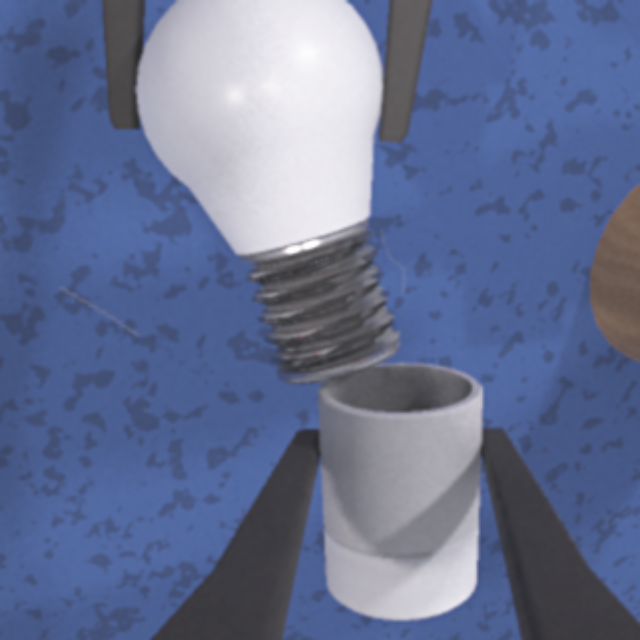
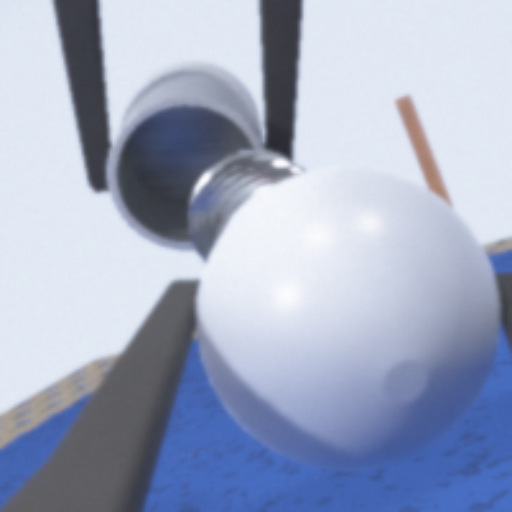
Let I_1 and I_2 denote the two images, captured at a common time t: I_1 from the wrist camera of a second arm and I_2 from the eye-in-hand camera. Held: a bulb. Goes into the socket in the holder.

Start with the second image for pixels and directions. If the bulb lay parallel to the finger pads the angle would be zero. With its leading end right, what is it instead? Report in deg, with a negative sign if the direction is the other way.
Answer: -19

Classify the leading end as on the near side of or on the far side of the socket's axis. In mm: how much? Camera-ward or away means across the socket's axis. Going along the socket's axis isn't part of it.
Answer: 6.7 mm to the far side

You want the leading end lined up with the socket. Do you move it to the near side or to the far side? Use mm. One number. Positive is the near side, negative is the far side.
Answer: 6.7

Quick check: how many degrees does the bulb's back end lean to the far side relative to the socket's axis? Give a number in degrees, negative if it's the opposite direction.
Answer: 1

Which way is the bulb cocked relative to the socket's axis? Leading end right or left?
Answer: left

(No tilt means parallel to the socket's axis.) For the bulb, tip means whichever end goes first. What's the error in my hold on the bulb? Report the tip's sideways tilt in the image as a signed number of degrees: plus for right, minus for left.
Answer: -14°
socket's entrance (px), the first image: [400, 387]
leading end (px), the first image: [339, 361]
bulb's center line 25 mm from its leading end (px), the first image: [303, 238]
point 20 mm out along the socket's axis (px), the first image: [398, 282]
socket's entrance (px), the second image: [187, 174]
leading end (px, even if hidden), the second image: [251, 212]
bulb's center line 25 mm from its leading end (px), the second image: [289, 254]
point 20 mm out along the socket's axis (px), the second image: [184, 204]
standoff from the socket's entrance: 2.9 mm
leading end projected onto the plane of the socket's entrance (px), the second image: [250, 207]
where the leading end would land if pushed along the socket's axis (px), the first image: [339, 375]
